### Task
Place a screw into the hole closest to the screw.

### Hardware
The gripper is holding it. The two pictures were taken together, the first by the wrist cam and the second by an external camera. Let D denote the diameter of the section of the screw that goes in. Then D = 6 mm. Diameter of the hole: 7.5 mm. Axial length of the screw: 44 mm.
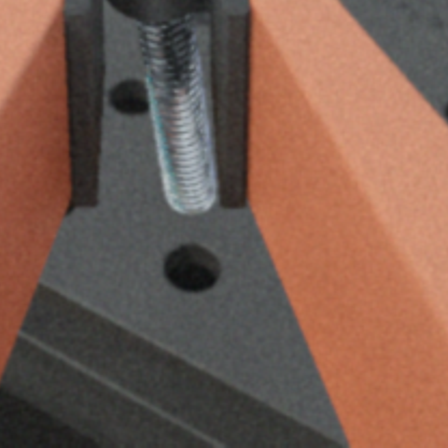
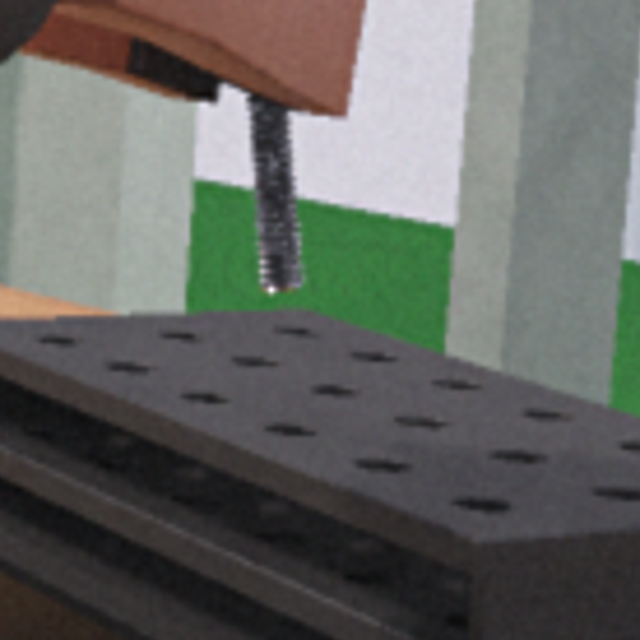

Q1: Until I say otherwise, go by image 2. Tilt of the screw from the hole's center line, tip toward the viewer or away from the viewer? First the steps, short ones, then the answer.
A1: If it were straight, the screw would be seen about 81° from end-on
It's seen about 77° from end-on
Its back end leans 81 - 77 = 4° toward the viewer, so its tip points away from the viewer
Answer: away
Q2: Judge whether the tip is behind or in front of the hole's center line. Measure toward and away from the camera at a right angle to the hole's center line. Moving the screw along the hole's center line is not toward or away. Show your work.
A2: Image 2: tip at x=282, y=286, hole at x=290, y=429
Image 1: tip at x=191, y=194, hole at x=192, y=266
Let g be the gap along the axis, d the offset away from image 2's camera, and s the offset to the right in image 2
s ≈ -2.6 mm
In image 2 it looks 18.9 mm out along the axis: 0.98 g + 0.2 d = 18.9
In image 1 it looks 8.2 mm out along the axis: 0.59 g + 0.7 d + 0.39 s = 8.2
Solving: g = 20.0 mm, d = -3.7 mm
Answer: in front
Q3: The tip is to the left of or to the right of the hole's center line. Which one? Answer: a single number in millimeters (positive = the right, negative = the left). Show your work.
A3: Tip at x=282, y=286, hole at x=290, y=429
Gap along the axis ≈ 20.1 mm
Pushed straight in, it lands at x=271, y=433
Its miss has a component of 18.9 px to the left
Scale that way ≈ 7.38 px/mm
Offset = 18.9 / 7.38 = 2.6 mm
Answer: -2.6
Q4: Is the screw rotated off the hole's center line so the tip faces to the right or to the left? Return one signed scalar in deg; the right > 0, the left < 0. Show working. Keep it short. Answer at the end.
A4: Tip at x=282, y=286
20 mm back along its center line: x=270, y=139
If it were straight, that would be at x=293, y=138
The difference has a component of 22.4 px to the left
At about 7.55 px/mm, that's 22.4 / 7.55 = 3.0 mm
Its back end leans asin(3.0 / 20) = 9° that way, so its tip points to the right
Answer: 9
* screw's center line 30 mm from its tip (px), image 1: x=167, y=35
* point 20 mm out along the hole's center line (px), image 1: x=195, y=164
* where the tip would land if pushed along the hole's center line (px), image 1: x=188, y=296
